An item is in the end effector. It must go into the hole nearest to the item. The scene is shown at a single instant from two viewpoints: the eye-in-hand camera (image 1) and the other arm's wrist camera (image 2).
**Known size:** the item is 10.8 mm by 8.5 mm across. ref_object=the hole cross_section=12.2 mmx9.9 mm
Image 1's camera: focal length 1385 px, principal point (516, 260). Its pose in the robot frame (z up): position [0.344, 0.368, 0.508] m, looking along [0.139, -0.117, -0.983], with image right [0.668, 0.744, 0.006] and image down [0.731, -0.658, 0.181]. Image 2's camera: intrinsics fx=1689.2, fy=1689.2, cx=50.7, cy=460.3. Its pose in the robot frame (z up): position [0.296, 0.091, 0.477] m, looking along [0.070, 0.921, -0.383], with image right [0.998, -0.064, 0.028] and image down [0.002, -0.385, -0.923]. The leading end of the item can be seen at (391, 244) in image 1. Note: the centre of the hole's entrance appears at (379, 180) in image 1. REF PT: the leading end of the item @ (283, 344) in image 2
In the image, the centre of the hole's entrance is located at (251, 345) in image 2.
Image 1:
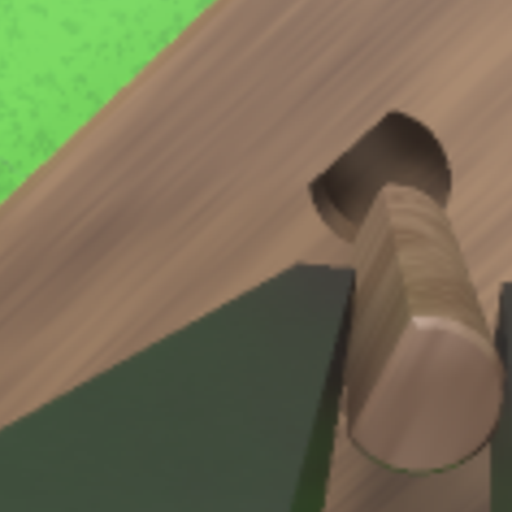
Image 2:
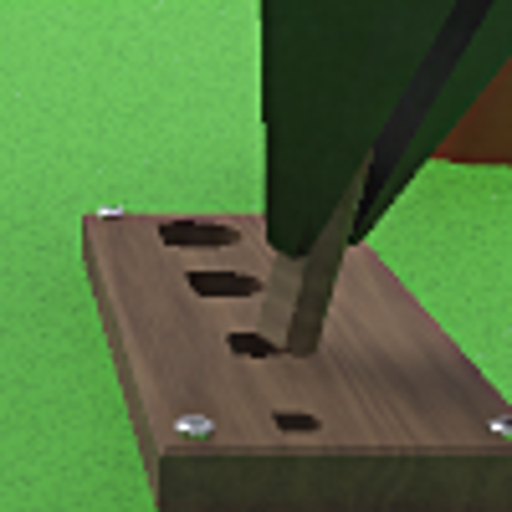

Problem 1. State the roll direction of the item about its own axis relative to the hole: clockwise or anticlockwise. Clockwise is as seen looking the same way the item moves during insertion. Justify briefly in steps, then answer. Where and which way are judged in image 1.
Across its tip, its midline runs from (352, 226) to (429, 262)
Matched to the hole, that would run from (361, 214) to (420, 274)
So it's rolled about 20° anticlockwise
Answer: Anticlockwise

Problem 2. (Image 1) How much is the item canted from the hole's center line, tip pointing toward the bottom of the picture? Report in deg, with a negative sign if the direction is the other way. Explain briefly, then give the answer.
Tip at (391, 244)
30 mm back along its center line: (419, 379)
If it were straight, that would be at (352, 324)
The difference has a component of 56.8 px toward the bottom of the picture
At about 15.04 px/mm, that's 56.8 / 15.04 = 3.8 mm
Its rear end leans asin(3.8 / 30) = 7° that way, so its tip points toward the top of the picture
Answer: -7

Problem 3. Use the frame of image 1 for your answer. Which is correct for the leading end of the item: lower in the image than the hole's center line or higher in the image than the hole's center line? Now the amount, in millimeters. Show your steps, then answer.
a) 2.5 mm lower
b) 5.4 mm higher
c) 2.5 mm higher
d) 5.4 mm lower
Tip at (391, 244), hole at (379, 180)
Gap along the axis ≈ 1.1 mm
Pushed straight in, it lands at (392, 242)
Its miss has a component of 62.4 px toward the bottom of the picture
Scale that way ≈ 11.53 px/mm
Offset = 62.4 / 11.53 = 5.4 mm
Answer: d

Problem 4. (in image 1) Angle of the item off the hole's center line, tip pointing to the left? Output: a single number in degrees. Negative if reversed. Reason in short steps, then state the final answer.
Tip at (391, 244)
30 mm back along its center line: (419, 379)
If it were straight, that would be at (352, 324)
The difference has a component of 65.1 px to the right
At about 15.49 px/mm, that's 65.1 / 15.49 = 4.2 mm
Its rear end leans asin(4.2 / 30) = 8° that way, so its tip points to the left
Answer: 8
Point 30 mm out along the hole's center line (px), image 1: (337, 238)
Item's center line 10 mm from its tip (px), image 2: (299, 285)
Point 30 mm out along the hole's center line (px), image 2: (265, 162)
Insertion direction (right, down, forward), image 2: [-0.03, 0.92, 0.38]
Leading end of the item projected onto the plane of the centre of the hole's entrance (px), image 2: (282, 350)

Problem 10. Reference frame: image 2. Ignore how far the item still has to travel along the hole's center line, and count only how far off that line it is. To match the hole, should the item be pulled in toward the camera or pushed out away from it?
Pushed out

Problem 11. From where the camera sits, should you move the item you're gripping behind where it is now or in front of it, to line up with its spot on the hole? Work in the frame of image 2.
Behind
